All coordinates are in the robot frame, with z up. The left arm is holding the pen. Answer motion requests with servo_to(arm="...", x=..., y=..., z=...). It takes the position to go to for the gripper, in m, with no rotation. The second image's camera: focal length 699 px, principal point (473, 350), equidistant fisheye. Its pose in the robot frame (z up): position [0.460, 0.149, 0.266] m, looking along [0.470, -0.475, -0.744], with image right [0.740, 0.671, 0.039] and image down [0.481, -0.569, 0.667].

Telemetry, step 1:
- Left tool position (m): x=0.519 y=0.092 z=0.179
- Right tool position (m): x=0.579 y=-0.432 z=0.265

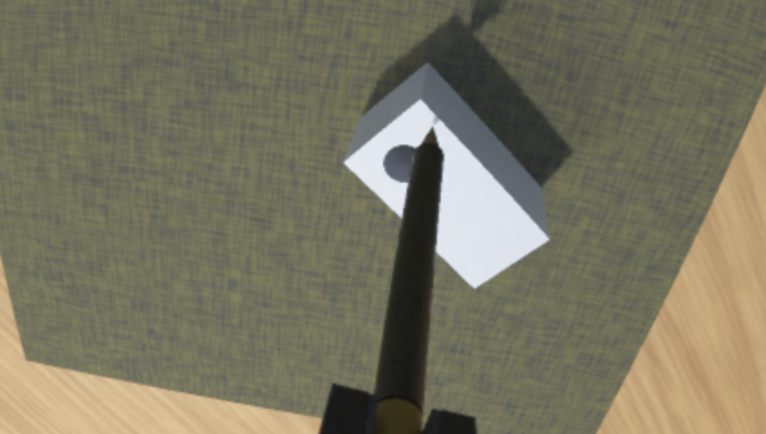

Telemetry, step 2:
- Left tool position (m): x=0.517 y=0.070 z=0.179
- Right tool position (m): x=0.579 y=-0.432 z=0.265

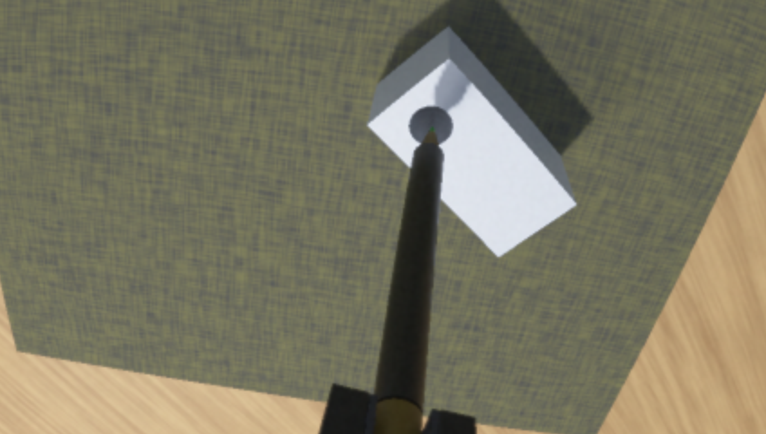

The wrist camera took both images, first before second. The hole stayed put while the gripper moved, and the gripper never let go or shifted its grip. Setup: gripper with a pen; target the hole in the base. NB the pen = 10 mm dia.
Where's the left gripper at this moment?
x=0.517 y=0.070 z=0.179
